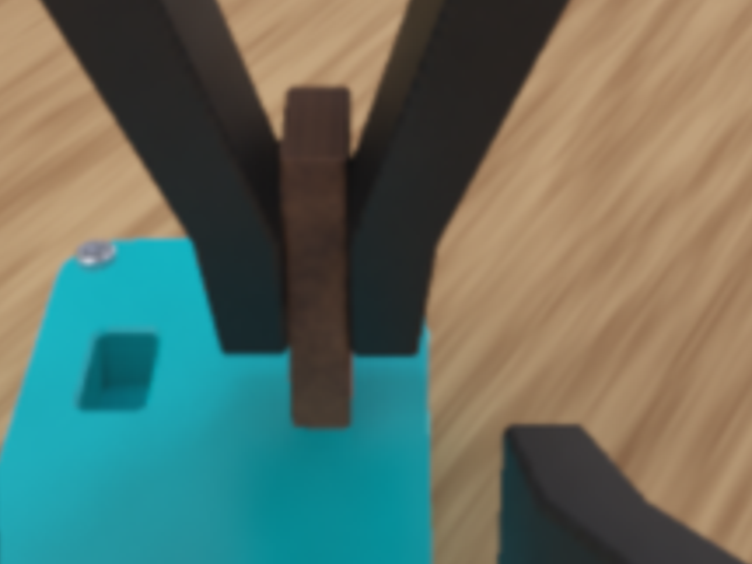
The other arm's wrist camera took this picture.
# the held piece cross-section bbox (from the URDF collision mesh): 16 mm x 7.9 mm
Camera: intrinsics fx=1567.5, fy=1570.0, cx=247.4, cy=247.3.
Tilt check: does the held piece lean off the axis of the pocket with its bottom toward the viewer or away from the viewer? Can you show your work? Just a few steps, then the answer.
If it were straight, the held piece would be seen about 51° from end-on
It's seen about 47° from end-on
Its rear end leans 51 - 47 = 4° toward the viewer, so its bottom points away from the viewer
=> Away

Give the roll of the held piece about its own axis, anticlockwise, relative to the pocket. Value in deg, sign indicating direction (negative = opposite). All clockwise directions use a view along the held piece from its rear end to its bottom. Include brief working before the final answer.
Across its bottom, its midline runs from (294, 387) to (352, 388)
Matched to the pocket, that would run from (294, 387) to (352, 388)
So it's rolled about 0°
=> 0

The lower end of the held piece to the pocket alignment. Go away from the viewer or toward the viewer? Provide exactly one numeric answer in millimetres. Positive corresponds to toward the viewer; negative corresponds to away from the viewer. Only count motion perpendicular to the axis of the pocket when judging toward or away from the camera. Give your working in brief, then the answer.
Bottom at (323, 387), pocket at (119, 367)
Gap along the axis ≈ 0.9 mm
Pushed straight in, it lands at (323, 393)
Its miss has a component of 49.5 px toward the viewer
Scale that way ≈ 4.57 px/mm
Offset = 49.5 / 4.57 = 10.8 mm
=> -10.8

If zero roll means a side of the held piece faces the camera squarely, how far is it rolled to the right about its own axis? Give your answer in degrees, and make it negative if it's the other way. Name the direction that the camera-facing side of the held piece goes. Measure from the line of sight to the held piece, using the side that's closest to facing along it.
-3

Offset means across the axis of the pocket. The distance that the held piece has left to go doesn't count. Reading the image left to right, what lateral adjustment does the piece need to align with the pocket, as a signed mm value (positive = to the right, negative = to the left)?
-27.5 mm

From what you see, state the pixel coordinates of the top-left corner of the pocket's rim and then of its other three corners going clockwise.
(96, 329), (161, 328), (144, 408), (74, 409)

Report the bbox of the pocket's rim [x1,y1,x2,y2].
[74, 328, 161, 409]

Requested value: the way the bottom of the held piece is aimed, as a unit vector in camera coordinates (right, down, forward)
[0.05, 0.79, 0.61]

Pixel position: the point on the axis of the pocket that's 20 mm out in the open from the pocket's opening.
(100, 249)

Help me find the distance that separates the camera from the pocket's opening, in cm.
22.1 cm
